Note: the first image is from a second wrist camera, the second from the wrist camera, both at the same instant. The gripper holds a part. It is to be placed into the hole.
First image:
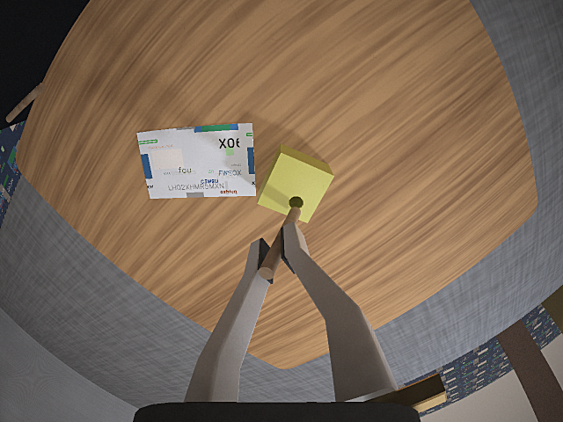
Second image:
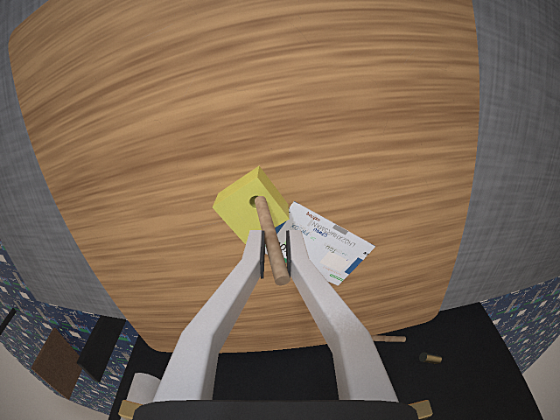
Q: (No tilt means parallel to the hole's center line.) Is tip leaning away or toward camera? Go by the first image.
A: away
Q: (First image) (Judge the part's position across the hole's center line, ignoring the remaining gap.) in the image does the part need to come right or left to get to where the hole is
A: right
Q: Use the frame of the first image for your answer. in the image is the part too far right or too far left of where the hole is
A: too far left
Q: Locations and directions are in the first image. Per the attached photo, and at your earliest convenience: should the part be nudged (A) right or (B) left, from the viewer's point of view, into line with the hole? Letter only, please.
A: A
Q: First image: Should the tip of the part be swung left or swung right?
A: It should be swung left.
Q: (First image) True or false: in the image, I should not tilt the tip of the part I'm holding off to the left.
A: False
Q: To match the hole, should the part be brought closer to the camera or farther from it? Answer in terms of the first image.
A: Closer
